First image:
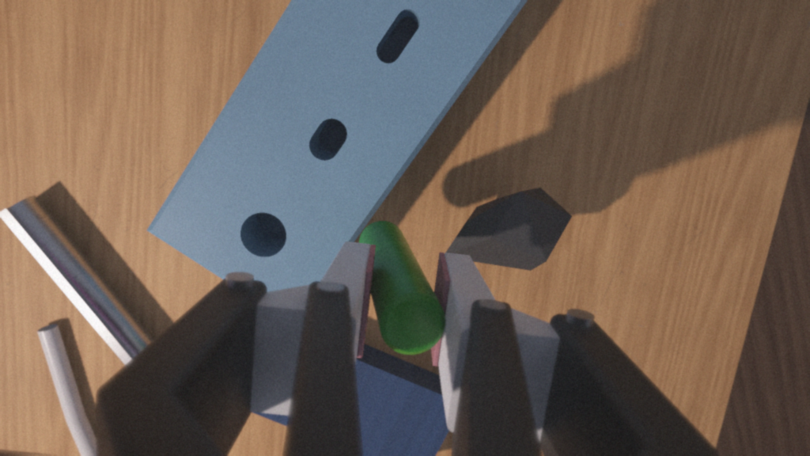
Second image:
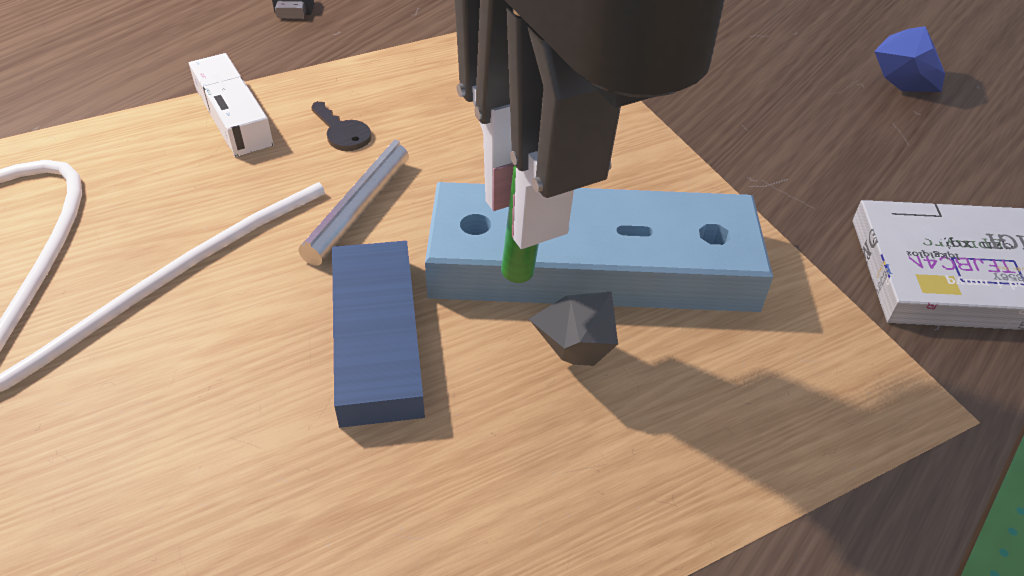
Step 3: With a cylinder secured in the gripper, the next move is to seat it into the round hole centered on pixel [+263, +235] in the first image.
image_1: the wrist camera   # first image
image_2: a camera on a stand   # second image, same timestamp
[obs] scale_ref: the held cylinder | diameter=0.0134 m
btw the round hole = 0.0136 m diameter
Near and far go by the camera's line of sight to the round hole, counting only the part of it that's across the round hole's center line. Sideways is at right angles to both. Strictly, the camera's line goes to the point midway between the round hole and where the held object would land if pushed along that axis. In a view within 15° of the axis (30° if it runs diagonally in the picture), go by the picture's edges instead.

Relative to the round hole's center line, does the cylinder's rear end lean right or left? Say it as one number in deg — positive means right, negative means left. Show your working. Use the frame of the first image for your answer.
Tip at x=381, y=242
50 mm back along its center line: x=406, y=307
If it were straight, that would be at x=373, y=304
The difference has a component of 30.9 px right
At about 4.64 px/mm, that's 30.9 / 4.64 = 6.7 mm
Its rear end leans asin(6.7 / 50) = 8° that way, so its tip points left
Answer: +8
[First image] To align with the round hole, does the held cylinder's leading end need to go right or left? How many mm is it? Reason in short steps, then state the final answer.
Tip at x=381, y=242, round hole at x=263, y=235
Gap along the axis ≈ 1.8 mm
Pushed straight in, it lands at x=381, y=240
Its miss has a component of 108.0 px right
Scale that way ≈ 3.41 px/mm
Offset = 108.0 / 3.41 = 31.7 mm
Answer: 31.7 mm left
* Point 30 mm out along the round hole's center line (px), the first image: x=236, y=265
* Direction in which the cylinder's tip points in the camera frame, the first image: [-0.14, -0.26, 0.96]
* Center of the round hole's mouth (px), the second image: x=475, y=224
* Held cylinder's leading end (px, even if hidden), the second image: x=517, y=271
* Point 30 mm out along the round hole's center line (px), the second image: x=474, y=169
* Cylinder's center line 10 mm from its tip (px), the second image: x=519, y=256
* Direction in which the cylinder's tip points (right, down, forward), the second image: [-0.09, 0.59, 0.81]
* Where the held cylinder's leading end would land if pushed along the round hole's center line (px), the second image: x=517, y=274
